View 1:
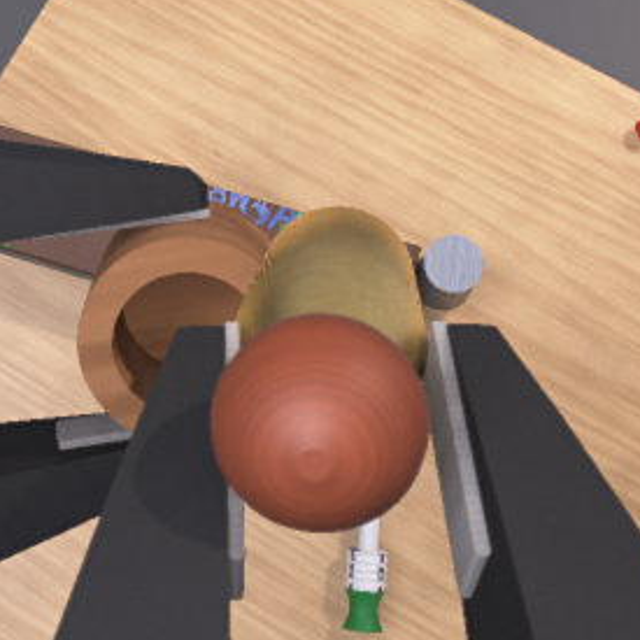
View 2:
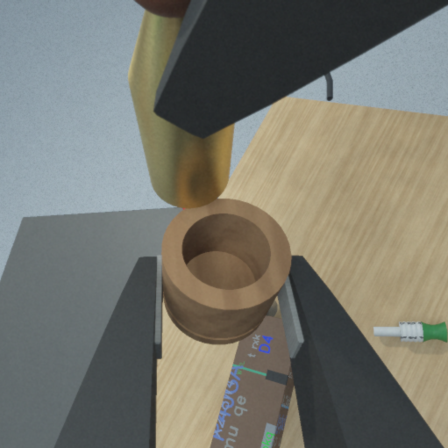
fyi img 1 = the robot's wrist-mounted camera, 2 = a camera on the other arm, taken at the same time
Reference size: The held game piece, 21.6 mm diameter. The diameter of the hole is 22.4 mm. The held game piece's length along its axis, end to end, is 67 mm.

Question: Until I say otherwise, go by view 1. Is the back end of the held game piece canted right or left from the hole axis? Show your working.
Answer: Leading end at (337, 281)
50 mm back along its center line: (322, 396)
If it were straight, that would be at (396, 431)
The difference has a component of 69.2 px left
At about 10.52 px/mm, that's 69.2 / 10.52 = 6.6 mm
Its back end leans asin(6.6 / 50) = 8° that way, so its leading end points right
So: left
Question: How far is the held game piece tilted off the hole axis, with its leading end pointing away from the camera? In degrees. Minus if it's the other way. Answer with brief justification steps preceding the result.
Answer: If it were straight, the held game piece would be seen about 18° from end-on
It's seen about 13° from end-on
Its back end leans 18 - 13 = 5° towards the camera, so its leading end points away from the camera
So: +5
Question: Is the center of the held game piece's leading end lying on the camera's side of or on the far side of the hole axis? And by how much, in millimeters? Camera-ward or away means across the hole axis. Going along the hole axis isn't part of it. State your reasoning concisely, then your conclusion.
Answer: View 1: leading end at (337, 281), hole at (188, 345)
View 2: leading end at (189, 174), hole at (226, 249)
Let g be the gap along the axis, d the offset away from view 1's camera, and s the offset to the right in view 1
s ≈ 22.5 mm
In view 1 it looks -10.4 mm out along the axis: 0.35 g + 0.92 d - 0.2 s = -10.4
In view 2 it looks 17.6 mm out along the axis: 0.53 g + 0.27 d + 0.8 s = 17.6
Solving: g = 3.1 mm, d = -7.6 mm
So: camera's side, 7.6 mm
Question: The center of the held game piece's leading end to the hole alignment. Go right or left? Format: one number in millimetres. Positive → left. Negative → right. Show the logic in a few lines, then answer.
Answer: Leading end at (337, 281), hole at (188, 345)
Gap along the axis ≈ 3.0 mm
Pushed straight in, it lands at (334, 275)
Its miss has a component of 154.7 px right
Scale that way ≈ 6.87 px/mm
Offset = 154.7 / 6.87 = 22.5 mm
So: +22.5
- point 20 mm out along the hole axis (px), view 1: (184, 399)
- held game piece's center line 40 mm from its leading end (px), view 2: (181, 44)
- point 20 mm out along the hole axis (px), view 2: (238, 199)
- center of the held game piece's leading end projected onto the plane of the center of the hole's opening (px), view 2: (189, 182)
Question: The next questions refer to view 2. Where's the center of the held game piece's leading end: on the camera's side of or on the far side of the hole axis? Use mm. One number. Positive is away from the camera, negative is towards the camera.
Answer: +20.4
